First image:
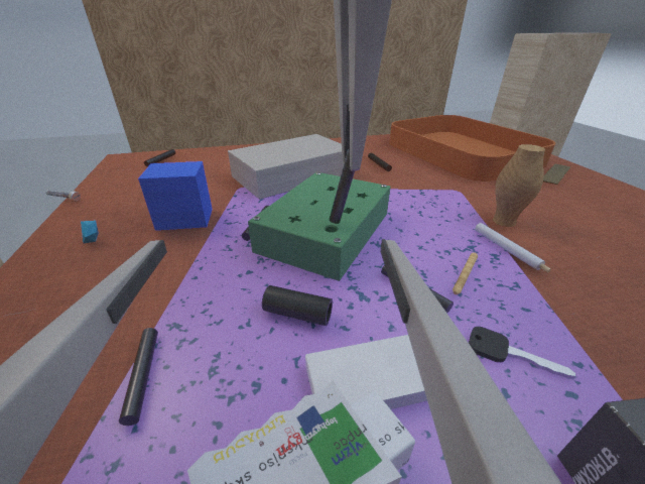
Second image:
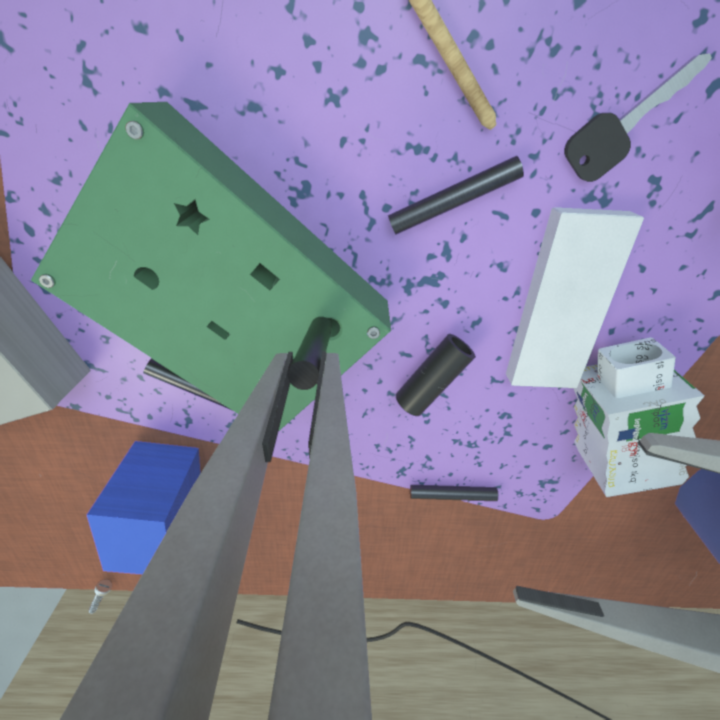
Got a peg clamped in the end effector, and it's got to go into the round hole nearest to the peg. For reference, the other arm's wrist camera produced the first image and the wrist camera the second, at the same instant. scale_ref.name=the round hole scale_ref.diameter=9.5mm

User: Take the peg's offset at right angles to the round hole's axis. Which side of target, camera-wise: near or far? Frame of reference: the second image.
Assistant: Near.
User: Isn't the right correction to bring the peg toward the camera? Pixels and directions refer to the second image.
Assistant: No
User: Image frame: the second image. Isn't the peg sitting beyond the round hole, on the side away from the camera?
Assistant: No
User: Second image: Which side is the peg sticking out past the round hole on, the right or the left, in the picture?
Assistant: left
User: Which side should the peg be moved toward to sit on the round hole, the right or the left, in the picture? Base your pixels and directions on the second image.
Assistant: right
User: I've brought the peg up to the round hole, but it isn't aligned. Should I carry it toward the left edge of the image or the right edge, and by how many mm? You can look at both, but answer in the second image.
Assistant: The right edge, 3.4 mm
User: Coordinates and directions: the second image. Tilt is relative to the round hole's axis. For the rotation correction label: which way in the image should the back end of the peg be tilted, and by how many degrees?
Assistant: Right, 2°
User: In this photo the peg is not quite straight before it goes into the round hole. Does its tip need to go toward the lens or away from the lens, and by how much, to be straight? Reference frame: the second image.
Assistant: Toward the lens, 13°
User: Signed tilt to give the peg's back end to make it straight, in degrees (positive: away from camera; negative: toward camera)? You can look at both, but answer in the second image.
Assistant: +13°
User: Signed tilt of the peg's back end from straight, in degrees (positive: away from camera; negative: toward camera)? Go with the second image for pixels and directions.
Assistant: -13°
